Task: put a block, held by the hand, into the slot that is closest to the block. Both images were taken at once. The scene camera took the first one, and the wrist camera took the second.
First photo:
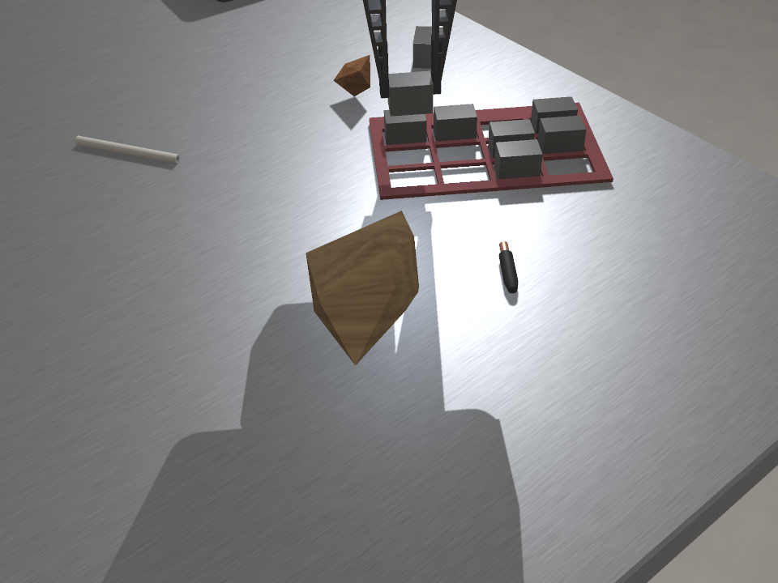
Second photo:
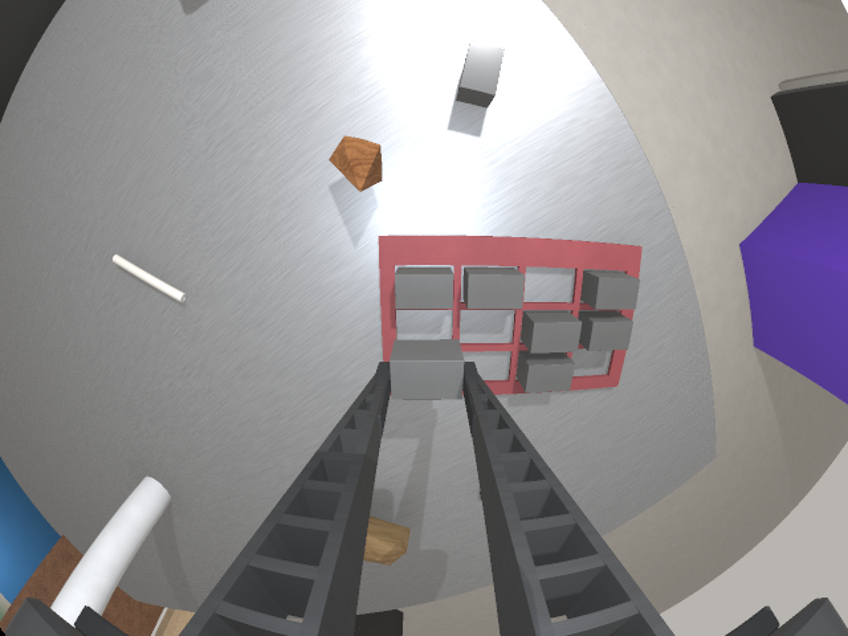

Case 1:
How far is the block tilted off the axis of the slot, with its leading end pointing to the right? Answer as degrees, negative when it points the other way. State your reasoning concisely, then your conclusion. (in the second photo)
Leading end at (426, 357)
20 mm back along its center line: (426, 378)
If it were straight, that would be at (426, 378)
The difference has a component of 0.1 px to the right
At about 2.53 px/mm, that's 0.1 / 2.53 = 0.0 mm
Its rear end leans asin(0.0 / 20) = 0° that way
=> 0

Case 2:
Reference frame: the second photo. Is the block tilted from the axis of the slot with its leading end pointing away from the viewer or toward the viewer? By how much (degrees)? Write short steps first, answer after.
Leading end at (426, 357)
20 mm back along its center line: (426, 378)
If it were straight, that would be at (426, 378)
The difference has a component of 0.0 px toward the viewer
At about 2.2 px/mm, that's 0.0 / 2.2 = 0.0 mm
Its rear end leans asin(0.0 / 20) = 0° that way
=> 0 deg

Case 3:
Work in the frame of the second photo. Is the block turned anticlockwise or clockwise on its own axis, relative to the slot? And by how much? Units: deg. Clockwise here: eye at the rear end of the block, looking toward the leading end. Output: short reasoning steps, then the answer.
Across its leading end, its midline runs from (395, 357) to (458, 357)
Matched to the slot, that would run from (395, 357) to (458, 357)
So it's rolled about 0°
=> 0 deg
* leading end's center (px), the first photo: (410, 107)
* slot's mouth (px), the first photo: (409, 155)
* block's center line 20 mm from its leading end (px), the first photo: (410, 81)
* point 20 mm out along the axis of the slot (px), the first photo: (408, 131)
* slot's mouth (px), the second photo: (424, 328)
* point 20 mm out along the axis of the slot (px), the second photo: (424, 341)
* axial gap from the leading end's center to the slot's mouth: 38.6 mm
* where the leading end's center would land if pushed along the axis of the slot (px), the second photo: (426, 328)
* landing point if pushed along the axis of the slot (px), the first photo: (410, 155)
